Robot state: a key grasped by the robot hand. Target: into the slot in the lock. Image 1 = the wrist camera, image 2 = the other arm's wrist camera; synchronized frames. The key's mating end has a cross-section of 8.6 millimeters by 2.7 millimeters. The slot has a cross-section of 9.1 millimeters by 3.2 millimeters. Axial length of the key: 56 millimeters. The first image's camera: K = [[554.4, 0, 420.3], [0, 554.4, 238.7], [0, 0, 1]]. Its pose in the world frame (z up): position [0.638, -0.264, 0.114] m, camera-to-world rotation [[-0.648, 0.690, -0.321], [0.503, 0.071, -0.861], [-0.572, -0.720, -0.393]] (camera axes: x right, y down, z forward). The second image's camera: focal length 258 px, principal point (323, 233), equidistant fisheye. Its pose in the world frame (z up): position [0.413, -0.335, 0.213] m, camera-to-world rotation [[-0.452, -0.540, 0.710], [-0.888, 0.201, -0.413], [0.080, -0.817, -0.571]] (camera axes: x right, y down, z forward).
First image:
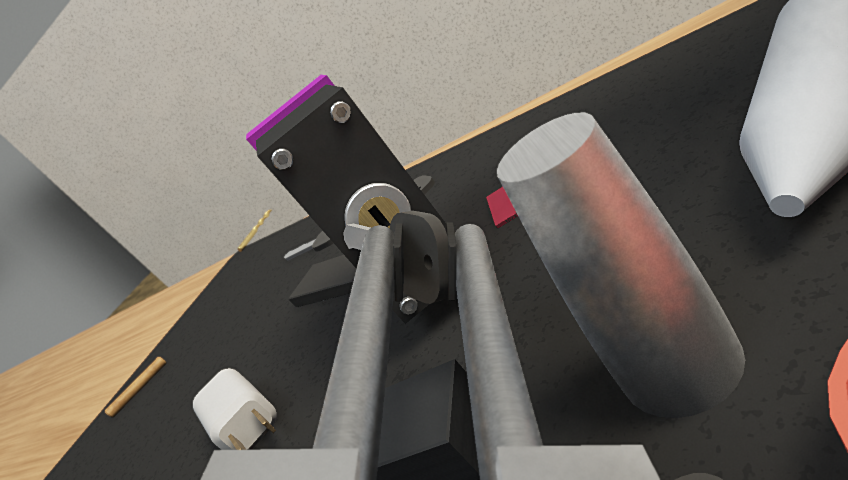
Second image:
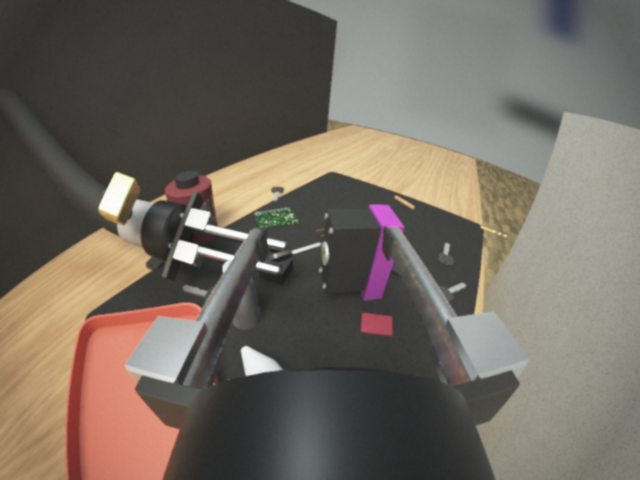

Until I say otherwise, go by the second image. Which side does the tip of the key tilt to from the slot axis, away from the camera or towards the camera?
away

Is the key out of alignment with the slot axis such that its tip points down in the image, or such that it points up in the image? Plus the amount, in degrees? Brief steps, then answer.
Tip at (321, 244)
50 mm back along its center line: (274, 259)
If it were straight, that would be at (271, 246)
The difference has a component of 13.1 px down in the image
At about 1.03 px/mm, that's 13.1 / 1.03 = 12.7 mm
Its back end leans asin(12.7 / 50) = 15° that way, so its tip points up in the image
So: up, 15°

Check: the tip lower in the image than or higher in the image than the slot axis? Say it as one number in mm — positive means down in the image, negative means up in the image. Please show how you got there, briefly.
Tip at (321, 244), slot at (323, 254)
Gap along the axis ≈ 0.7 mm
Pushed straight in, it lands at (322, 244)
Its miss has a component of 9.6 px up in the image
Scale that way ≈ 1.0 px/mm
Offset = 9.6 / 1.0 = 9.6 mm
So: -9.6

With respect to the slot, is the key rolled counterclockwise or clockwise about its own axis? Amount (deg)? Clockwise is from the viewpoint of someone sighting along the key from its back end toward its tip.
clockwise, 35°

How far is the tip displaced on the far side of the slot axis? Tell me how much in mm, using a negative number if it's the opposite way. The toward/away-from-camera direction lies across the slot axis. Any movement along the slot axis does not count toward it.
+8.0

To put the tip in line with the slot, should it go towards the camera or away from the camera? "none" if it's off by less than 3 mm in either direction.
towards
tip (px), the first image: (347, 235)
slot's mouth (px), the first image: (379, 217)
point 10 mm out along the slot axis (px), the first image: (385, 225)
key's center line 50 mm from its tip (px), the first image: (430, 259)
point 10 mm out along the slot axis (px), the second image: (313, 254)
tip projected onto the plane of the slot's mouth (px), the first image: (347, 235)
